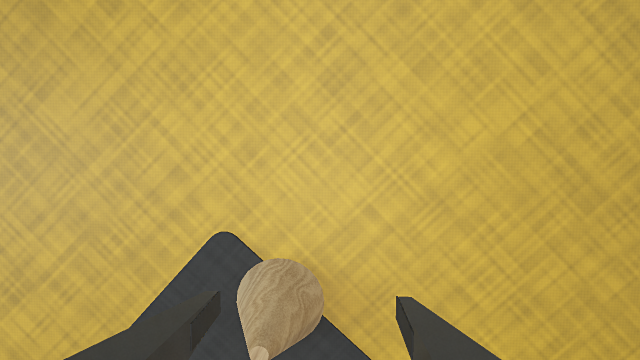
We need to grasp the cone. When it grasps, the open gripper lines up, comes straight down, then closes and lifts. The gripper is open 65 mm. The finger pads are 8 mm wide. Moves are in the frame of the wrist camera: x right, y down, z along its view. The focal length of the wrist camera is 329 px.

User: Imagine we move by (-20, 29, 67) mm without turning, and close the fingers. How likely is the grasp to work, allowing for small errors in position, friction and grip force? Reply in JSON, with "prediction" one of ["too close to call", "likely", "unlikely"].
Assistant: {"prediction": "likely"}

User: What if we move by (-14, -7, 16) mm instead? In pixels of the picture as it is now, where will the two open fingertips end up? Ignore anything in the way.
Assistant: (198, 270) and (352, 274)

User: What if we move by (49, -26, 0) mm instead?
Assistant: (351, 232) and (529, 235)
